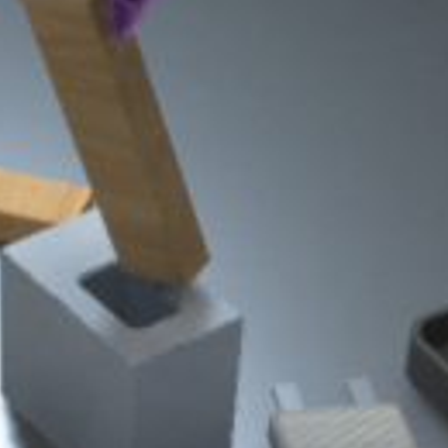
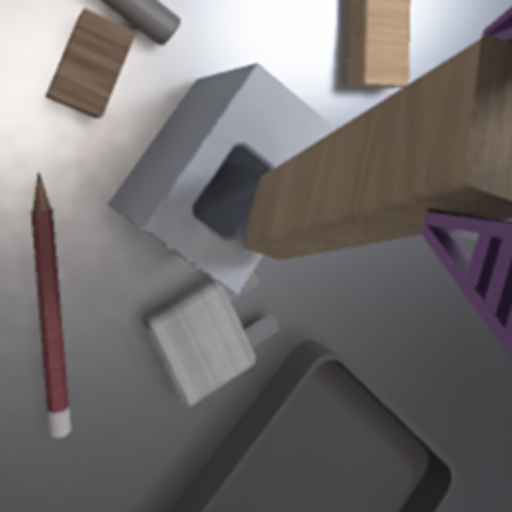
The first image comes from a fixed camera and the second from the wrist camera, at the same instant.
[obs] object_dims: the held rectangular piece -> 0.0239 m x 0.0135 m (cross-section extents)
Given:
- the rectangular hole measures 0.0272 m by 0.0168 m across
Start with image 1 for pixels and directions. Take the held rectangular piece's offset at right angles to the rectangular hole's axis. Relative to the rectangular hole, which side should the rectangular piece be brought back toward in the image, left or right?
Left

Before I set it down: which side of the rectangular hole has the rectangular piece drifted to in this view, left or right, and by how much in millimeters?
Right, 9.7 millimeters

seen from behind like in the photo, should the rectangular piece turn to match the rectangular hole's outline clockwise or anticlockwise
clockwise

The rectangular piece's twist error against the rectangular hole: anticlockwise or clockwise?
The twist error is anticlockwise.

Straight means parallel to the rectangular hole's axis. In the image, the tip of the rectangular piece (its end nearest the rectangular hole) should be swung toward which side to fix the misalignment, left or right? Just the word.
left

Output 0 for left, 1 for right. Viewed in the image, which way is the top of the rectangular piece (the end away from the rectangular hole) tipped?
0

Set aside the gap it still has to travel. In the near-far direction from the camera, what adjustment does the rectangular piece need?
Move it nearer the camera.
